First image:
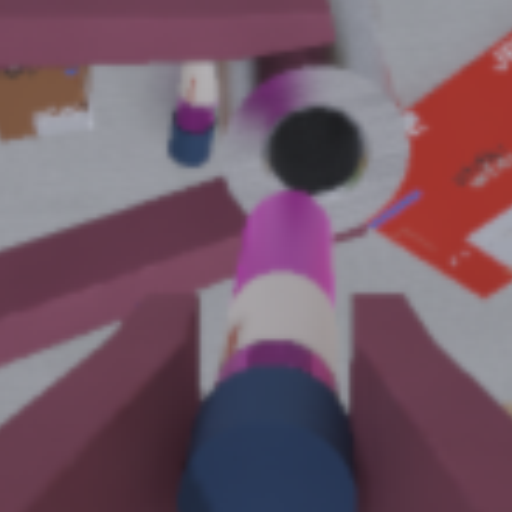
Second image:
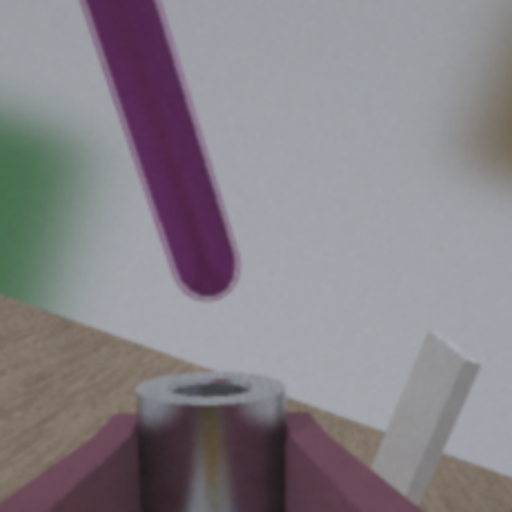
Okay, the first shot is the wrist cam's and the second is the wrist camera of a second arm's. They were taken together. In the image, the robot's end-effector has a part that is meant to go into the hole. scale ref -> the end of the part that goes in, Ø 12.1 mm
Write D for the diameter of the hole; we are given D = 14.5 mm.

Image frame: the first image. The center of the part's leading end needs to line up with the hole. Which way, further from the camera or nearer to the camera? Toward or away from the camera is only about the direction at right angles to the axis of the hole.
nearer

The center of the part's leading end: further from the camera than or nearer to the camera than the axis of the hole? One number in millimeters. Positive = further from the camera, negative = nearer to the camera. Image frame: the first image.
2

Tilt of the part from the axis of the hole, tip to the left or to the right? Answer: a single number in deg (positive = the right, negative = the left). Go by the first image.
2

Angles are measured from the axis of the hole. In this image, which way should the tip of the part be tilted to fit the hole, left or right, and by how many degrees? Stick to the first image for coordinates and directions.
Left, 2 degrees

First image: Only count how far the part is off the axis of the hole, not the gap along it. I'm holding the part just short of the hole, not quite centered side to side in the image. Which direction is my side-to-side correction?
Rightward.

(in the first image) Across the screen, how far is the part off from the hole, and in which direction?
5 mm to the left

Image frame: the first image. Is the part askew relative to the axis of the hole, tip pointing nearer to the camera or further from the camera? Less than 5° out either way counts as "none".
further

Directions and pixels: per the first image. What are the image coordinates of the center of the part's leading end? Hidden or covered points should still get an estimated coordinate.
[289, 224]

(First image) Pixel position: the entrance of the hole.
[315, 154]

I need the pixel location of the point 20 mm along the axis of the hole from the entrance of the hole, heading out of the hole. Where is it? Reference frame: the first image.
[327, 218]

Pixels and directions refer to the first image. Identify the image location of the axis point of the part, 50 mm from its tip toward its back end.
[281, 321]

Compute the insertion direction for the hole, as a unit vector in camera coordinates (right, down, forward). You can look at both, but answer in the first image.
[-0.07, -0.56, 0.82]

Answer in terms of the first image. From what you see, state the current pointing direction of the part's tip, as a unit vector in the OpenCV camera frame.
[0.02, -0.31, 0.95]

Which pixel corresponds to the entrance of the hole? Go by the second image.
[210, 386]

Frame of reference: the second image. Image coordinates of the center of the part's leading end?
[217, 298]

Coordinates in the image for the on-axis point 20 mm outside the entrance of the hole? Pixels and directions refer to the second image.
[208, 278]

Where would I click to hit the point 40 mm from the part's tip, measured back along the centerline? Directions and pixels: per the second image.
[139, 57]

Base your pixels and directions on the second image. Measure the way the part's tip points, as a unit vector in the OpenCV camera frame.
[0.31, 0.90, 0.31]

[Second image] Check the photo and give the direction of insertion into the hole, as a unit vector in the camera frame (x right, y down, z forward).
[0.01, 0.96, 0.29]

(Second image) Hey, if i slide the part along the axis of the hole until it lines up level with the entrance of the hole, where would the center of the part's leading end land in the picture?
[218, 393]

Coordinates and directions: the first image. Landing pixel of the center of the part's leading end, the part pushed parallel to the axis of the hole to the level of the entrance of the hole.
[281, 170]

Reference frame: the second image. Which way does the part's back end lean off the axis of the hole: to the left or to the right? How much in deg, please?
left, 17°

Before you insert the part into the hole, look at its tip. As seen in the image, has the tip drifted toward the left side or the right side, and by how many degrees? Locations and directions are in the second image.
The right side, 17 degrees
